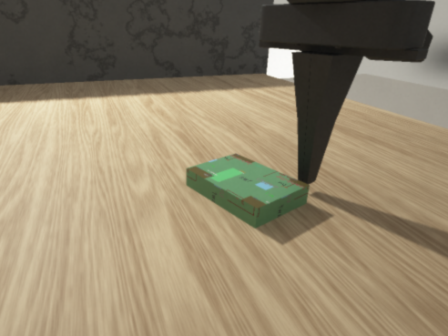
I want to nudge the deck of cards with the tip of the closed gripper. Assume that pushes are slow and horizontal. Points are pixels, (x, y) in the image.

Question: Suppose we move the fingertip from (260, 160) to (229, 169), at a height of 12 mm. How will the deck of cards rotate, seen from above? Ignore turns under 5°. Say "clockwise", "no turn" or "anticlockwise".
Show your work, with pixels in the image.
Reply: In the image, it goes mostly left.
The center of mass is at (243, 185).
The push's line passes above the center of mass.
Pushing left, above the center of mass, turns it counterclockwise.
Answer: anticlockwise
